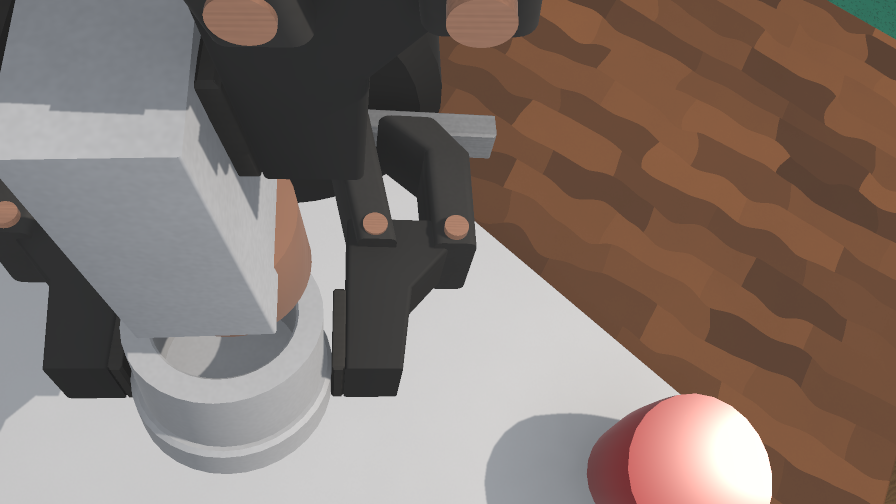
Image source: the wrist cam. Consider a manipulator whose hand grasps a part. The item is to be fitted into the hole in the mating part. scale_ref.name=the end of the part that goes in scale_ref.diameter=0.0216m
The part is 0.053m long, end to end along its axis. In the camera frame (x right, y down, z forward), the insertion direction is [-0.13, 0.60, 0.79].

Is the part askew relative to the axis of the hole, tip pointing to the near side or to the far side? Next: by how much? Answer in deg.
Far side, 13.2°
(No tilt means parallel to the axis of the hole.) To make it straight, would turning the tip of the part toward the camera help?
Yes
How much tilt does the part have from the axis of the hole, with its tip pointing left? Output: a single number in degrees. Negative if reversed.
-8.1
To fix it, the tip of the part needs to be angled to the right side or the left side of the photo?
It needs to be angled to the left side.
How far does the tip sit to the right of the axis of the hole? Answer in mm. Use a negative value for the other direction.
3
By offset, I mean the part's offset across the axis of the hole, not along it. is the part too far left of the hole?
no
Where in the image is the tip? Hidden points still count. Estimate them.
[236, 266]
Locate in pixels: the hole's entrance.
[224, 313]
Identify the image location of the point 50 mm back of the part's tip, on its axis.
[117, 46]
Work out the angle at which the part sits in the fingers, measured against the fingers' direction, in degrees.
3.5°
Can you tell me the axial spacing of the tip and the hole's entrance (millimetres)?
12 mm
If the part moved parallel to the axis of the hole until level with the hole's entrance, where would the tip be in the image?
[243, 311]
